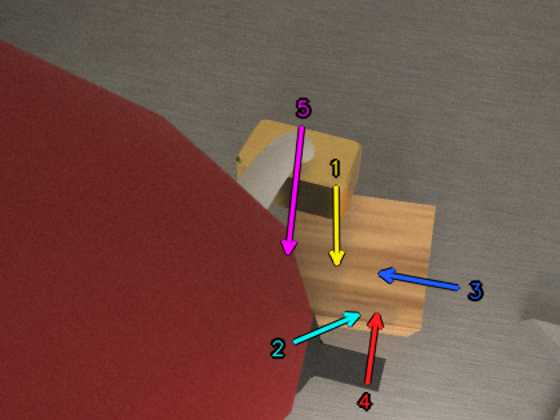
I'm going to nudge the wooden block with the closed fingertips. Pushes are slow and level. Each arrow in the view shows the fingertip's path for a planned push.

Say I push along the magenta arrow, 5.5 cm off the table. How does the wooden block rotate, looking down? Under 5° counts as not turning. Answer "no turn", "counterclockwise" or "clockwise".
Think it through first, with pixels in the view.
The push goes from [301, 127] to [287, 252].
In the view, it goes mostly down.
The center of mass is at [356, 269]. Projected to the push's height, it's at [355, 265].
The push's line passes left of the center of mass.
Pushing down, left of the center of mass, turns it counterclockwise.
Answer: counterclockwise
